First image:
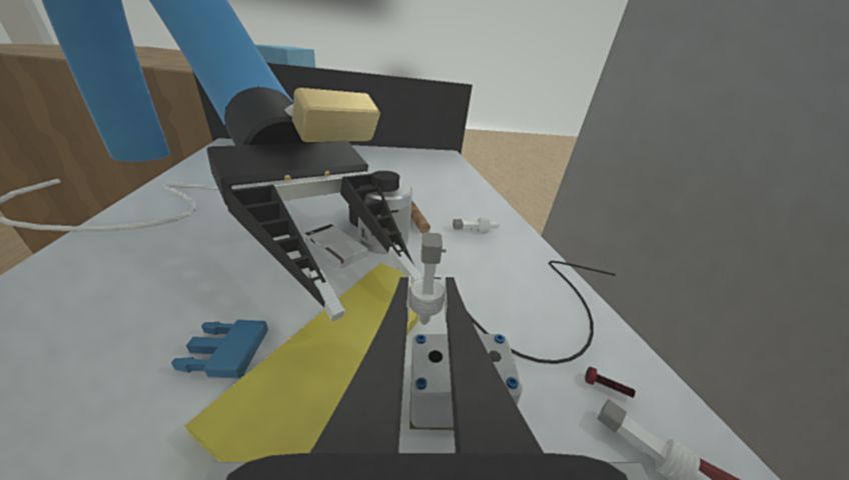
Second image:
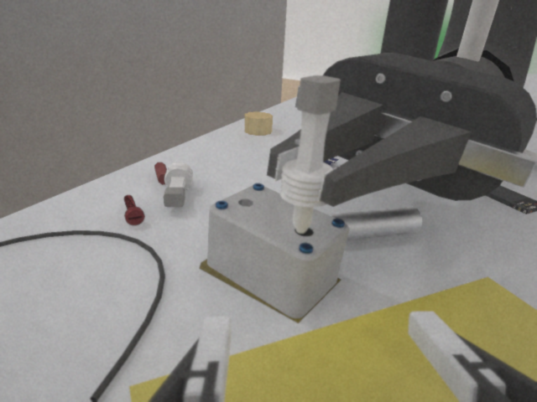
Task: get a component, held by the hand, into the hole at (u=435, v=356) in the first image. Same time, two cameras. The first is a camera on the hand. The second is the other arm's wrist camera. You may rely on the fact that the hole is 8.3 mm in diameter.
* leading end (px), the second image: [300, 231]
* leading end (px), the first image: [424, 322]
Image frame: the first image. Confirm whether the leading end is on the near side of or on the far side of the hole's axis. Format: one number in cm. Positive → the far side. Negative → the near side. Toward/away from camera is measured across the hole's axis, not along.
1.5
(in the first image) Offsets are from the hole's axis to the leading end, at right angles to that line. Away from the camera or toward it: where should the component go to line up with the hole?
Toward it
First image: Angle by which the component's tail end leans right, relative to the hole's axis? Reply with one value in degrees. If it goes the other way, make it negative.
3
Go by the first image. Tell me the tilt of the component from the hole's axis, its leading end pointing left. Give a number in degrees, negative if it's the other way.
3
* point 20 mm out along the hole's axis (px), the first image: [437, 332]
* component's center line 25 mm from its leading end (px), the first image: [427, 291]
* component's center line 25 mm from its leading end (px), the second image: [308, 173]
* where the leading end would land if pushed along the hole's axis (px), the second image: [297, 252]
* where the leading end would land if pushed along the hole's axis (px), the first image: [423, 334]
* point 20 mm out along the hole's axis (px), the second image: [311, 191]
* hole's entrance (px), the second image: [304, 231]
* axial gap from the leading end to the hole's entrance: 1.0 cm
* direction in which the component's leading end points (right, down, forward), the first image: [-0.07, 0.84, 0.54]
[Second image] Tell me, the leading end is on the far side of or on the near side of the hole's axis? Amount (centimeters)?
1.7 cm to the near side
